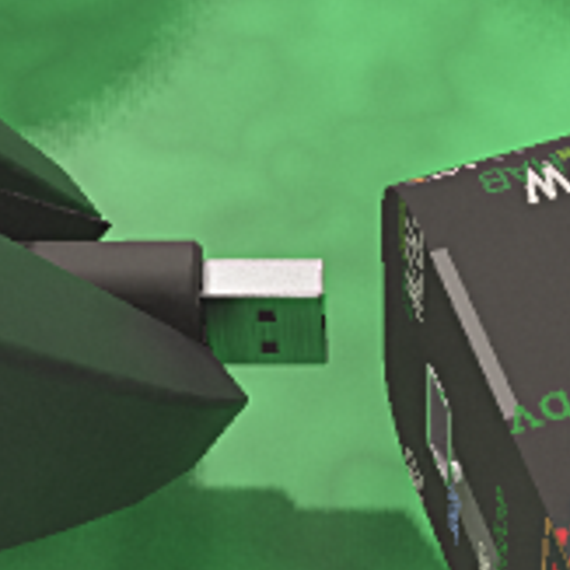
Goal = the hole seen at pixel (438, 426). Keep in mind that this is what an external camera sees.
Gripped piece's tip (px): (325, 312)
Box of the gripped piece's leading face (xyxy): [322, 258, 328, 366]
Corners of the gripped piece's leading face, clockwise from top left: (323, 258), (328, 330), (327, 366), (322, 294)
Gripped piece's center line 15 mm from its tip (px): (175, 313)
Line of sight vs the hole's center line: 78.9°
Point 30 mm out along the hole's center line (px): (139, 518)
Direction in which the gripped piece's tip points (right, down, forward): [1.00, -0.01, 0.01]
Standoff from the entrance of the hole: 5.8 mm
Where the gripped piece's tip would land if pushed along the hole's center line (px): (380, 296)
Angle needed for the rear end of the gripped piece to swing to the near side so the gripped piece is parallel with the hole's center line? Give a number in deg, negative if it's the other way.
+12.0
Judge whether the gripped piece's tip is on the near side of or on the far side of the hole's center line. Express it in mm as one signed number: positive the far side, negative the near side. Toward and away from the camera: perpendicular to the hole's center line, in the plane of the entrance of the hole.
+9.6
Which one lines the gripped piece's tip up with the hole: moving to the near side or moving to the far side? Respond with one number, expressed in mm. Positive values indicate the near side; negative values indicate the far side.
+9.6
